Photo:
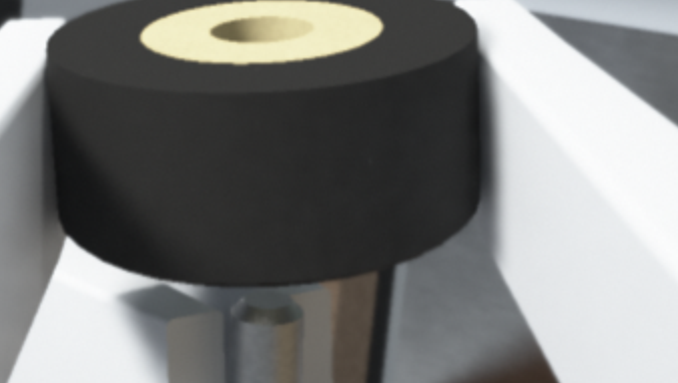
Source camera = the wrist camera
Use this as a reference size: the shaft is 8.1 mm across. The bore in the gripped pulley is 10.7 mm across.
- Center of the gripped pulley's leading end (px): (269, 202)
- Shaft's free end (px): (267, 299)
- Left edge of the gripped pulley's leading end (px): (61, 210)
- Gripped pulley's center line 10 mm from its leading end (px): (265, 110)
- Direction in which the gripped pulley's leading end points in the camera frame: [0.04, 0.98, 0.20]
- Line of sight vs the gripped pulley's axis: 69°
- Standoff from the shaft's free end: 13.0 mm
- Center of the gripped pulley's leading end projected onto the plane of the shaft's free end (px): (266, 321)
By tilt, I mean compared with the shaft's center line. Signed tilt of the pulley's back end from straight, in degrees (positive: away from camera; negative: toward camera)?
-4°
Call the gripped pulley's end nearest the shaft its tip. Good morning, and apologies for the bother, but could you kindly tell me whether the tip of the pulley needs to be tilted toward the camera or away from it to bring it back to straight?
Toward
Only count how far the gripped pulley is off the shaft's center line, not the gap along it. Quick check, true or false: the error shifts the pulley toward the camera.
True
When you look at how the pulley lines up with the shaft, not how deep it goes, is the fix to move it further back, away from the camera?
Yes
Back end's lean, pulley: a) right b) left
b
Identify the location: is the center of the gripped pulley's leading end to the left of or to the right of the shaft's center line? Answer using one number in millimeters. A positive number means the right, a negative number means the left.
0.0
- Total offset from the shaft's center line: 6.2 mm
